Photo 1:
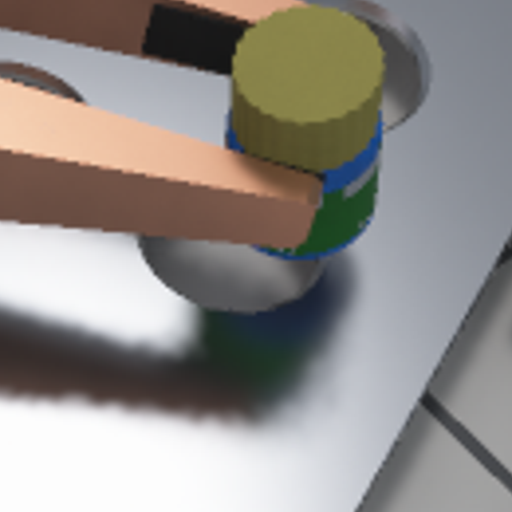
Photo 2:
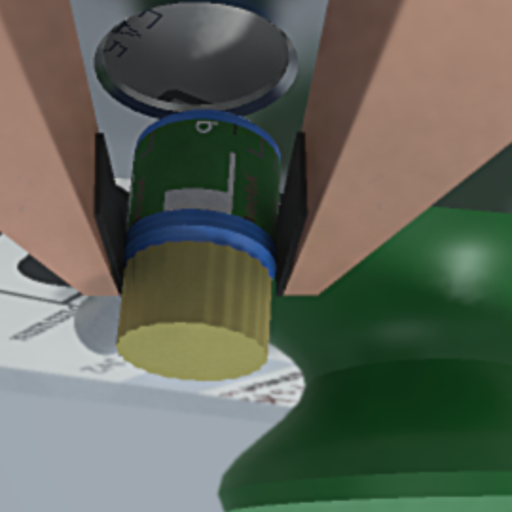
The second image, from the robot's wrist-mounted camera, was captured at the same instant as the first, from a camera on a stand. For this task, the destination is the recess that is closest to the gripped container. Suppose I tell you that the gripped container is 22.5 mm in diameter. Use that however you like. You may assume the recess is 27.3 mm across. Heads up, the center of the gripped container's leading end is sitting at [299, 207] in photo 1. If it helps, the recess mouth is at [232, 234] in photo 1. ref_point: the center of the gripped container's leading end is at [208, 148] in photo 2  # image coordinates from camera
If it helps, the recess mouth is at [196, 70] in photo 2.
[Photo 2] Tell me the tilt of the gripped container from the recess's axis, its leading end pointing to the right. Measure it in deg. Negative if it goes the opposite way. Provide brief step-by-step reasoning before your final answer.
Leading end at [208, 148]
30 mm back along its center line: [194, 324]
If it were straight, that would be at [210, 335]
The difference has a component of 16.3 px to the left
At about 6.9 px/mm, that's 16.3 / 6.9 = 2.4 mm
Its rear end leans asin(2.4 / 30) = 5° that way, so its leading end points to the right
Final answer: 5

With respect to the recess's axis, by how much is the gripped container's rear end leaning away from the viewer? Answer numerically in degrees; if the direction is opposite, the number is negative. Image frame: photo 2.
-8

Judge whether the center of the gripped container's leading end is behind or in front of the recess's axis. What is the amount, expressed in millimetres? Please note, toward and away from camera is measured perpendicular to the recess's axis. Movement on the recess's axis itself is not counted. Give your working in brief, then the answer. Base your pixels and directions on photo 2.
Photo 2: leading end at [208, 148], recess at [196, 70]
Photo 1: leading end at [299, 207], recess at [232, 234]
Let g be the gap along the axis, d the offset away from photo 2's camera, and s the offset to the right in photo 2
s ≈ 1.8 mm
In photo 2 it looks 11.3 mm out along the axis: 0.84 g + 0.55 d = 11.3
In photo 1 it looks 8.4 mm across the axis (right is positive): 1.0 d = 8.4
Solving: g = 8.0 mm, d = 8.4 mm
Final answer: 8.4 mm behind

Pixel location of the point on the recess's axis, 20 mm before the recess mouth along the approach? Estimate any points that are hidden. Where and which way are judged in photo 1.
[256, 151]

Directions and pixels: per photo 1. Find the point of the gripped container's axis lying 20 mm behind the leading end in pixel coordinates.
[304, 126]

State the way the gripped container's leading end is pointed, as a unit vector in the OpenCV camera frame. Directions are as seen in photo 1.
[0.17, 0.46, 0.87]

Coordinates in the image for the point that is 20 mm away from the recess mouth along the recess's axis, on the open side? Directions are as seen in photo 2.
[197, 197]

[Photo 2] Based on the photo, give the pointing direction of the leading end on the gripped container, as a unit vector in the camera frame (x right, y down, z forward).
[0.07, -0.94, 0.34]

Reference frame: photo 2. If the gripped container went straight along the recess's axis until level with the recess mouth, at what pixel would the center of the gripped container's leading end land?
[208, 101]

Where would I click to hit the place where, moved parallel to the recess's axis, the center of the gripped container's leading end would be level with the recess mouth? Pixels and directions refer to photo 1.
[288, 239]

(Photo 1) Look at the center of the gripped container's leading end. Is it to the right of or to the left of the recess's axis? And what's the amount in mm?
8.4 mm right
